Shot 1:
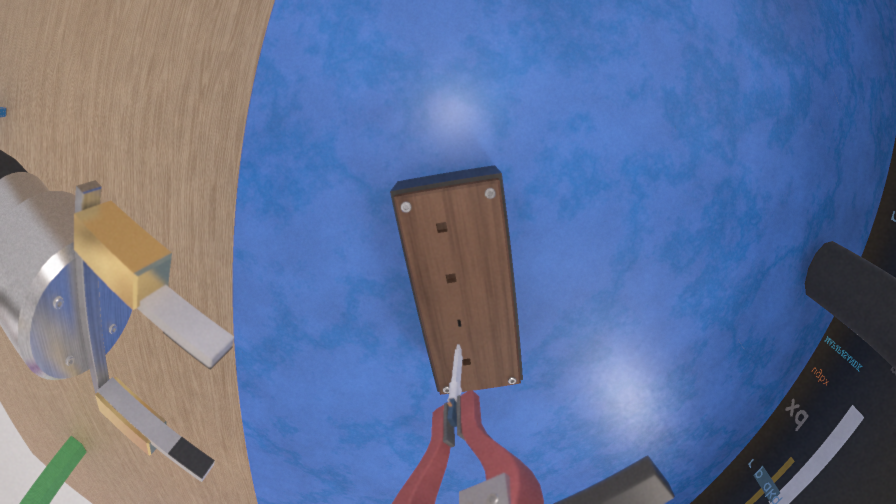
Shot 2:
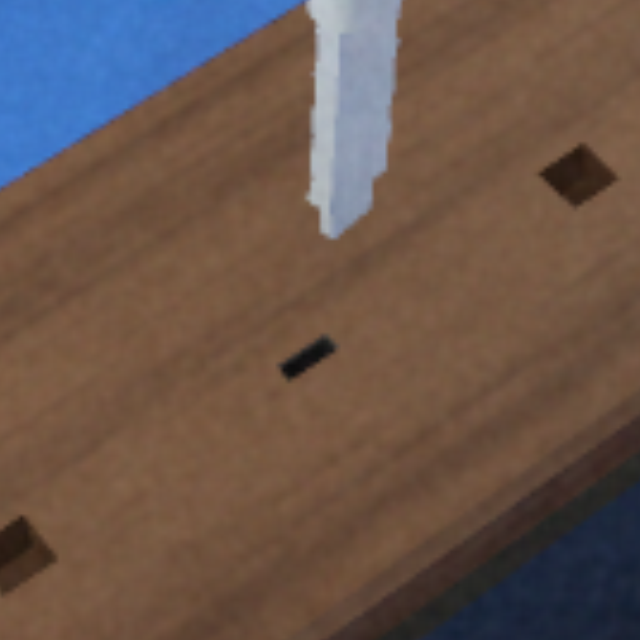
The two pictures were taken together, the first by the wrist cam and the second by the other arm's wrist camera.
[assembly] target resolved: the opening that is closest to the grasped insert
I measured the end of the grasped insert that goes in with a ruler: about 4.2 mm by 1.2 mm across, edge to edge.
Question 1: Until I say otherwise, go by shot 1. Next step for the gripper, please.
Tilt the grasped insert's rear end 5° right and 5° toward the camera, pivoting on its leading end. Roll it 9° clockwise, as seen from its rear end. Shift the grasped insert 0.6 mm right and 4.7 mm toward the camera. Then guide it straight in.
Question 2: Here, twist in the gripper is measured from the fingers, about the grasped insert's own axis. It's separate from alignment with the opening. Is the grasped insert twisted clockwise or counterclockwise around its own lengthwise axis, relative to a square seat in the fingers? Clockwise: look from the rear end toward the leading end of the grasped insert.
Clockwise
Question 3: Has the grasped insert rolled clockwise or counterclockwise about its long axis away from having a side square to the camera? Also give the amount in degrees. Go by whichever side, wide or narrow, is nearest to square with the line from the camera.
Can't tell exactly from this view: somewhere between 8° clockwise and 28° counterclockwise. I'd look again from closer, or from another side.
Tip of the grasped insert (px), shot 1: (459, 347)
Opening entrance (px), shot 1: (459, 323)
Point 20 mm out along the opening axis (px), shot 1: (460, 344)
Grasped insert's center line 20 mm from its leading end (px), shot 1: (456, 374)
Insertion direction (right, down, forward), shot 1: [0.00, -0.37, 0.93]
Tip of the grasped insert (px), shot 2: (345, 220)
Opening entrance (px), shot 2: (308, 357)
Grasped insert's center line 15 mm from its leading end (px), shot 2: (353, 104)
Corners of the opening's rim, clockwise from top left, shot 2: (279, 367), (325, 336), (336, 348), (290, 378)
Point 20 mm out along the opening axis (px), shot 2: (282, 211)
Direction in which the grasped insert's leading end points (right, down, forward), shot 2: [-0.10, 0.60, 0.79]
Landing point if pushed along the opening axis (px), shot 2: (362, 335)
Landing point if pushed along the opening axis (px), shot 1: (458, 330)
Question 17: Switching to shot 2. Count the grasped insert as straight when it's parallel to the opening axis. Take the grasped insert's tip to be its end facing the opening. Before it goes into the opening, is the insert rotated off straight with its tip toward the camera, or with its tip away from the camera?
It's rotated with its tip away from the camera.
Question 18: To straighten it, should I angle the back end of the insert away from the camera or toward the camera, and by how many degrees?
Away from the camera, 3 degrees
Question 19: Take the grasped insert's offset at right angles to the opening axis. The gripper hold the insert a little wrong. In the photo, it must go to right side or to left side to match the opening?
Left side
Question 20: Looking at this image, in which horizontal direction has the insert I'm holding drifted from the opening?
To the right.
